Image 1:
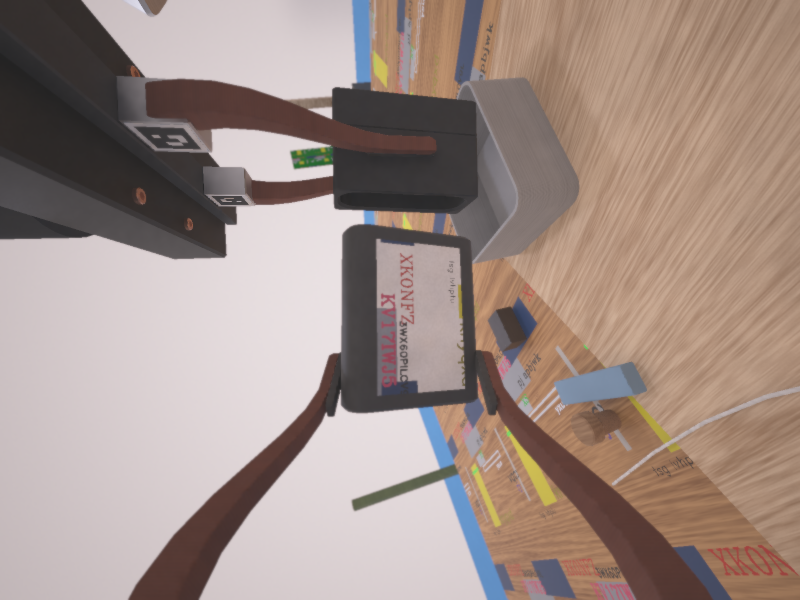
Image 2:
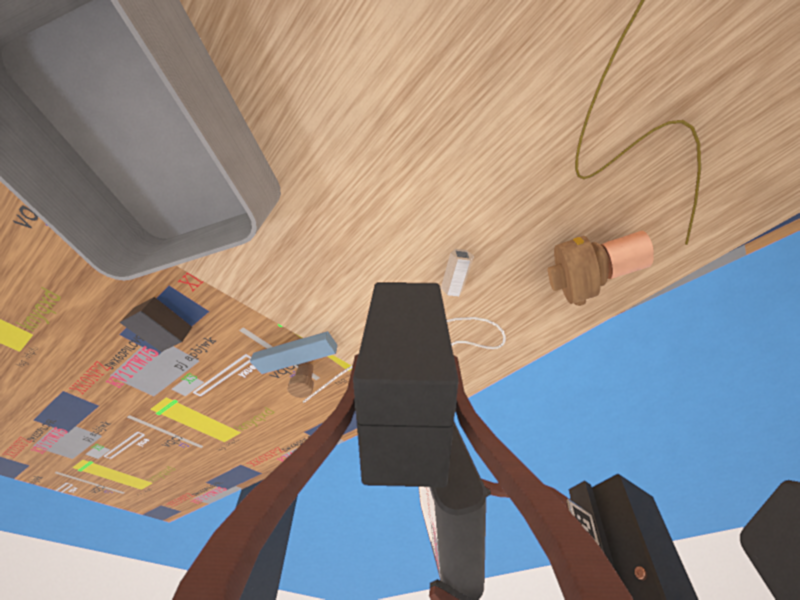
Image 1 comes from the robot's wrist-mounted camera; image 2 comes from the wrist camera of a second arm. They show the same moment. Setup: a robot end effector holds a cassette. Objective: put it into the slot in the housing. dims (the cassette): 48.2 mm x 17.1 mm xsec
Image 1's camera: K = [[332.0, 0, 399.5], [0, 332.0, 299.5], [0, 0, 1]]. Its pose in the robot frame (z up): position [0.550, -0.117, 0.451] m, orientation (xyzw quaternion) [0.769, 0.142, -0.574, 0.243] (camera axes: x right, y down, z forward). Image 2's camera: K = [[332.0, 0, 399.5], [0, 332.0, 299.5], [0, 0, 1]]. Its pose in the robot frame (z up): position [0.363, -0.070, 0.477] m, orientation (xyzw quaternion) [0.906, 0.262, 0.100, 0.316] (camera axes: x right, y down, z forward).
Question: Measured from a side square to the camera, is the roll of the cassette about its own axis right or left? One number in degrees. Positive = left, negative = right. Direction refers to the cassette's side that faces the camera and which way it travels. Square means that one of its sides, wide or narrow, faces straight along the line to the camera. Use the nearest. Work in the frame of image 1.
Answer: -25
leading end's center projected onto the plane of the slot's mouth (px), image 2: (446, 414)
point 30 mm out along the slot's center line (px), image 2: (404, 468)
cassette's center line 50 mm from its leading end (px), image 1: (412, 378)
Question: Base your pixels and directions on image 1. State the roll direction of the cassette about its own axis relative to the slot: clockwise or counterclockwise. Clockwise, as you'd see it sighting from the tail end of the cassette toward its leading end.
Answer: clockwise
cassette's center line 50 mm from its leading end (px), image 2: (448, 528)
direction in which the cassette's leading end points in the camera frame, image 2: [-0.10, -0.90, -0.43]
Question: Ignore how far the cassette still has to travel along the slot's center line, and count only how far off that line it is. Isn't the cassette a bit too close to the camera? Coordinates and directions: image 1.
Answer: Yes
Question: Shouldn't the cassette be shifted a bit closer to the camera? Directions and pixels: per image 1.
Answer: No
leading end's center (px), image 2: (443, 447)
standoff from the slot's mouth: 16.8 mm
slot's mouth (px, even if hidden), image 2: (405, 411)
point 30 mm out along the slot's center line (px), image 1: (404, 277)
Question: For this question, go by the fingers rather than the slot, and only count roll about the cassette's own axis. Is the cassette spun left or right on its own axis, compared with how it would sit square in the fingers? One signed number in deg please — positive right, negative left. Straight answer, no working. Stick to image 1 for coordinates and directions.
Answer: +25
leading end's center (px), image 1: (409, 237)
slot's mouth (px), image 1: (403, 203)
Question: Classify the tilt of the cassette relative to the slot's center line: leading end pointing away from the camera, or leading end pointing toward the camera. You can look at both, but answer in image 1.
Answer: away
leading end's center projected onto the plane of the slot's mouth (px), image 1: (408, 191)
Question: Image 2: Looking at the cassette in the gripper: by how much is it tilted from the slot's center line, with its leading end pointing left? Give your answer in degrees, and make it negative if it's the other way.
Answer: +6
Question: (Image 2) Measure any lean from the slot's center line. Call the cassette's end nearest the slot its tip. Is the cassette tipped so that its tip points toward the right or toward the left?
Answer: Its tip points toward the left.
